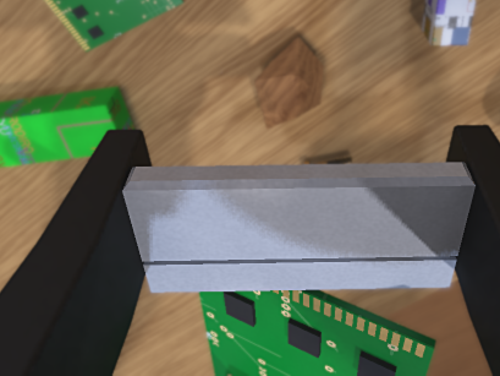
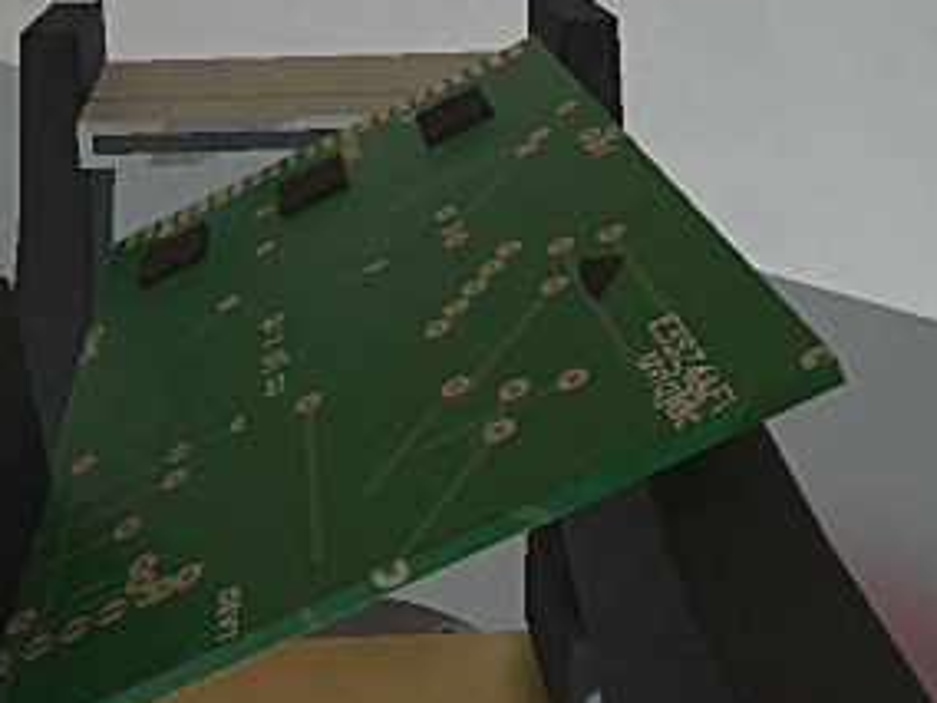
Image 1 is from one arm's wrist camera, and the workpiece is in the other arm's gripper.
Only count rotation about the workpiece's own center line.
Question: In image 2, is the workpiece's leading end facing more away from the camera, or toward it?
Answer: away
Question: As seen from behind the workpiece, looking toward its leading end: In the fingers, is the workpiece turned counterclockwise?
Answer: yes
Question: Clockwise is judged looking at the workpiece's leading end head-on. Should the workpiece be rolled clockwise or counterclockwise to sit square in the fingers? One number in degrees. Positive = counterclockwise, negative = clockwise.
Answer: 26
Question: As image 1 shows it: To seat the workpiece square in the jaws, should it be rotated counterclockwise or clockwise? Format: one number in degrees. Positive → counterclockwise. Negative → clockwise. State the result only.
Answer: 26
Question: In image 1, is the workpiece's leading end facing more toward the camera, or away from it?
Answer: toward
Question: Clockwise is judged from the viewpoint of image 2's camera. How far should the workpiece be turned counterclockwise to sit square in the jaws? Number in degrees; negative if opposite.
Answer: -26
